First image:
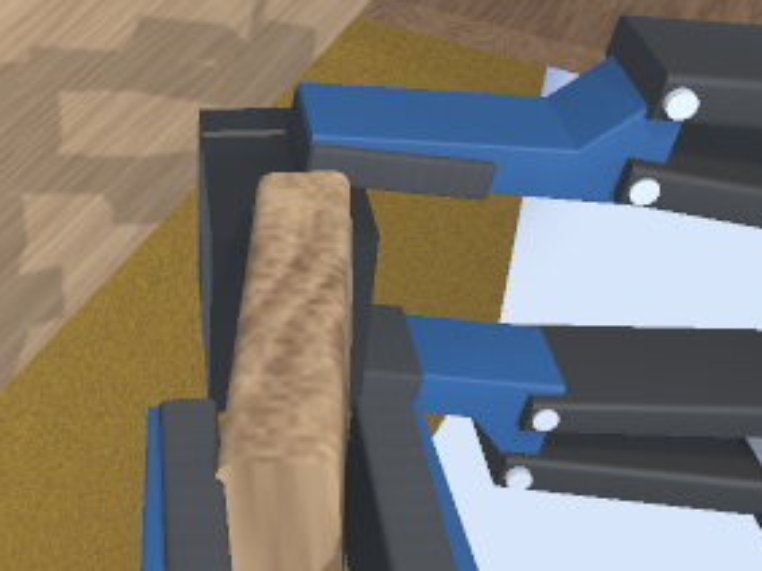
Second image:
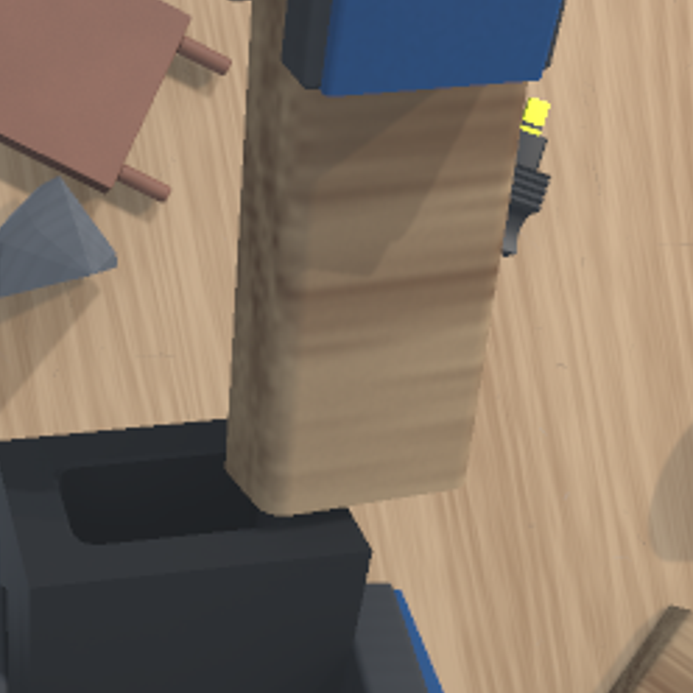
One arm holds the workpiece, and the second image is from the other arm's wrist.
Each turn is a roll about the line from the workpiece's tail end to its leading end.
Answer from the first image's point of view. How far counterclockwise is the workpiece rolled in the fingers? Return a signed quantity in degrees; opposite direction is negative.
+6

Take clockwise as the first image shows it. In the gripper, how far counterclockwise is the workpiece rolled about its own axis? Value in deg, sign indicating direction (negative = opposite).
+6

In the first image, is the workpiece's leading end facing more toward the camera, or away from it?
Away

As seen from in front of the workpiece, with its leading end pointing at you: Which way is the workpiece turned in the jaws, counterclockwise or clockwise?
Clockwise

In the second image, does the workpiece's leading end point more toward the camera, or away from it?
Away
